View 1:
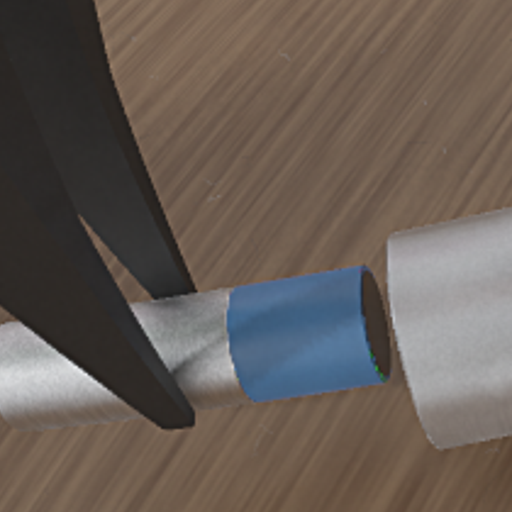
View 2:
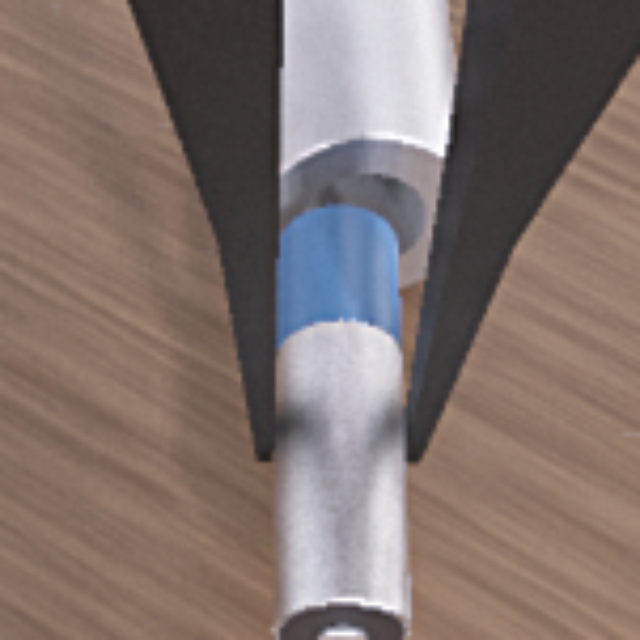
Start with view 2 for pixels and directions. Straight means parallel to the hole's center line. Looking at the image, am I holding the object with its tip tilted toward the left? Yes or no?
No
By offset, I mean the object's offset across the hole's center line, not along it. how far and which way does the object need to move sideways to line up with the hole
4.4 mm right
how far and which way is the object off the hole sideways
4.4 mm left
